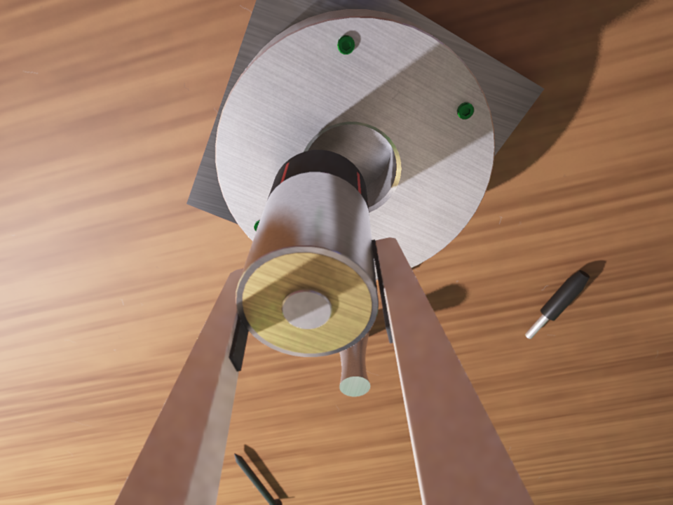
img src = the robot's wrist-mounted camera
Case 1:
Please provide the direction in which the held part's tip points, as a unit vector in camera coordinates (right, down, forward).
[0.01, -0.54, 0.84]
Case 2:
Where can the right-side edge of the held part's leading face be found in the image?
[366, 194]
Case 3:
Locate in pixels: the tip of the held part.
[319, 195]
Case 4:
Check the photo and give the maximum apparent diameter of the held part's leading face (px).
94 px
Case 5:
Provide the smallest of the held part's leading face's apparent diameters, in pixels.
86 px
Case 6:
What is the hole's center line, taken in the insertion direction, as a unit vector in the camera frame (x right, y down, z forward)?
[-0.01, -0.56, 0.83]
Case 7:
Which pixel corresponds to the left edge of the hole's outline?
[303, 173]
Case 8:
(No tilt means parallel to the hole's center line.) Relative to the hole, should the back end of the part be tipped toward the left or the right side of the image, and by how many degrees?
Toward the right side, 1.6 degrees
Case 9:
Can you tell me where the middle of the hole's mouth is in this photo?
[350, 172]
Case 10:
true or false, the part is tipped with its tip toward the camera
false
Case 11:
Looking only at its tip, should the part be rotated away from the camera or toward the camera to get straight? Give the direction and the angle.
Toward the camera, 2.0°
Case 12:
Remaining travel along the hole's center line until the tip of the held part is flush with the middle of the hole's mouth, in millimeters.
10.0 mm
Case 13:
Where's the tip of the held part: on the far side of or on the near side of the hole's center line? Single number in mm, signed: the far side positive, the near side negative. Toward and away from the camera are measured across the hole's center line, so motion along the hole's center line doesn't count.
3.8
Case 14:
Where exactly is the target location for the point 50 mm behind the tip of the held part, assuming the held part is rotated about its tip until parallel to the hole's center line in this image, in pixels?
[316, 284]
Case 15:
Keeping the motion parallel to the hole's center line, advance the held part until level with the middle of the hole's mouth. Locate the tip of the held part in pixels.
[320, 182]
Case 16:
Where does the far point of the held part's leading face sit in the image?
[321, 235]
